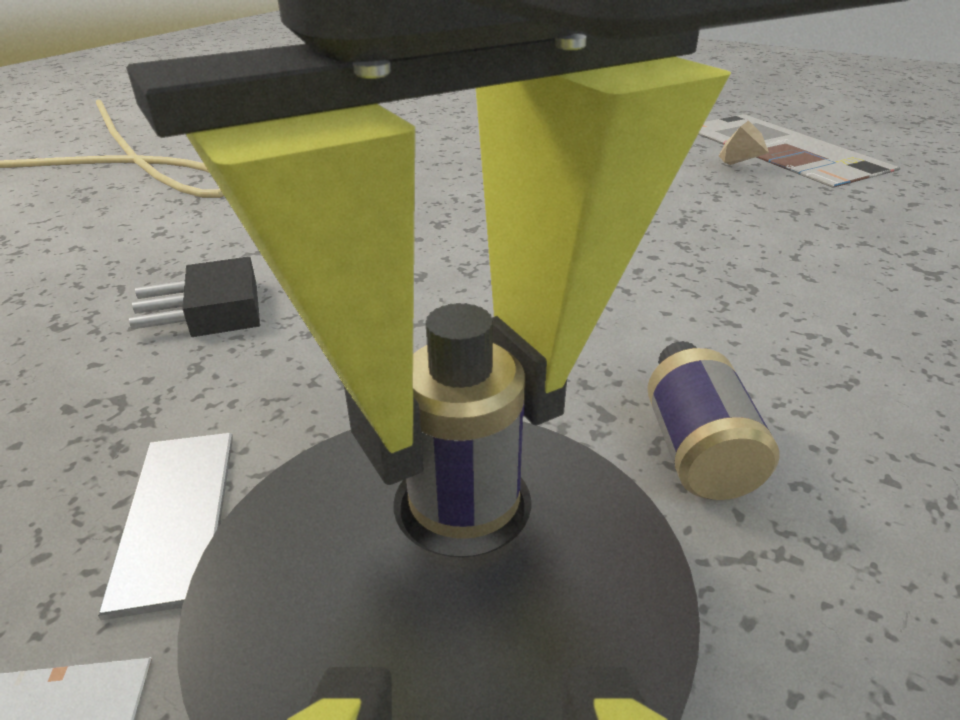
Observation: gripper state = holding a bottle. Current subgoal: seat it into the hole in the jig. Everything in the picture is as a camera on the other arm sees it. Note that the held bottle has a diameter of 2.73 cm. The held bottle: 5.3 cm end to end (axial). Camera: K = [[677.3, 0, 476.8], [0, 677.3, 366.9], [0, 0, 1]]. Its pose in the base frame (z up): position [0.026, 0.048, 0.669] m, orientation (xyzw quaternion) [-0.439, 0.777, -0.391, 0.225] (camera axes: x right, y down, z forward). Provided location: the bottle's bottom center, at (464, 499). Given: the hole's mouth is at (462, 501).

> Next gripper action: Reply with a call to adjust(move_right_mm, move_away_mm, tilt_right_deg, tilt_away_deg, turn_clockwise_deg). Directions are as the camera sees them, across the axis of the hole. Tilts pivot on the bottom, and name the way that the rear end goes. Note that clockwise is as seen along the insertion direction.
adjust(-0.5, 1.2, 0, 0, 0)
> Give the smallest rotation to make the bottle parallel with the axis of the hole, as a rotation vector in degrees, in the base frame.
[0, 0, 0]
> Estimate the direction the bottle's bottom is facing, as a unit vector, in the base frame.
[0.00, 0.00, -1.00]
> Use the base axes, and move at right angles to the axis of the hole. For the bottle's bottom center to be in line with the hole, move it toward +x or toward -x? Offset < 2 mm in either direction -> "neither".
neither
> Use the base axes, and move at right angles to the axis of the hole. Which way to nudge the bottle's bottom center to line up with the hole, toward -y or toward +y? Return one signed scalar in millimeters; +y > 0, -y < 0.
-0.1
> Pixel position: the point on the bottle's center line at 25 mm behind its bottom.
(462, 423)
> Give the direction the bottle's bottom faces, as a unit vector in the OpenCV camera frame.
[0.01, 0.80, 0.59]
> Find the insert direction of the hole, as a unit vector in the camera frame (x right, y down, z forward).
[0.01, 0.81, 0.59]
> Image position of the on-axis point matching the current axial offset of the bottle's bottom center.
(462, 496)
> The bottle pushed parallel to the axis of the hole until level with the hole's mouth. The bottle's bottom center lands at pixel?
(464, 504)
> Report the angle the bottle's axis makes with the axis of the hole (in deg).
0
